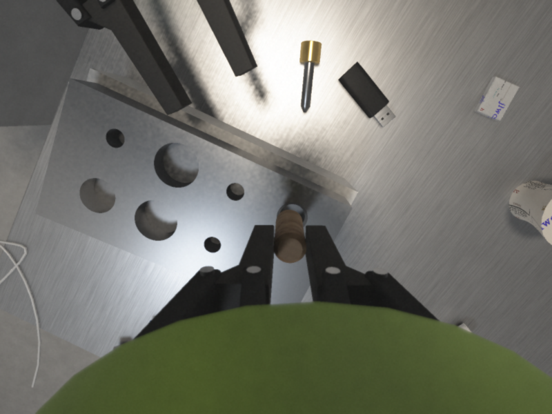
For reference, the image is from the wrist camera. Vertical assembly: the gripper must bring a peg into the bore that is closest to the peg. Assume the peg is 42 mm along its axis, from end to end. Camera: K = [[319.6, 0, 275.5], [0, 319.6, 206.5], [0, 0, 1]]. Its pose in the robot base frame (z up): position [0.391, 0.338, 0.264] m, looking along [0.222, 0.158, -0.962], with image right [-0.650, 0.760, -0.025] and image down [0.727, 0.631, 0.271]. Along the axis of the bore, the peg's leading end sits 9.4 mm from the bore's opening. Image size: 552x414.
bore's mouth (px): [292, 217]
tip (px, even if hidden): [289, 221]
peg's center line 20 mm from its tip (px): [289, 233]
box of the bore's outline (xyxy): [279, 204, 305, 229]
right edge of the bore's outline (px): [305, 216]
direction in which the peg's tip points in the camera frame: [0.03, -0.27, 0.96]
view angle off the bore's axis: 18°
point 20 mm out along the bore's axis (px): [293, 228]
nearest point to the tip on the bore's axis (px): [292, 222]
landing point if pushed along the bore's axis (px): [288, 216]
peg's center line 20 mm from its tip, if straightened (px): [289, 233]
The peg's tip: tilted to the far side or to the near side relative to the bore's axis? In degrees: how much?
0°
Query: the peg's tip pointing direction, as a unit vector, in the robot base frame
[0.00, 0.00, -1.00]
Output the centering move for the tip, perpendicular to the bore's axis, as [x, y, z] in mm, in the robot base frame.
[-1.0, 1.9, 0.0]
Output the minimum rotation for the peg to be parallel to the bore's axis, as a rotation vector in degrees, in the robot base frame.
[0, 0, 0]
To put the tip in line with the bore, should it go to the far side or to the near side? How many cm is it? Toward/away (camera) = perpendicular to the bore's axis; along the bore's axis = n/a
far side, 0.07 cm
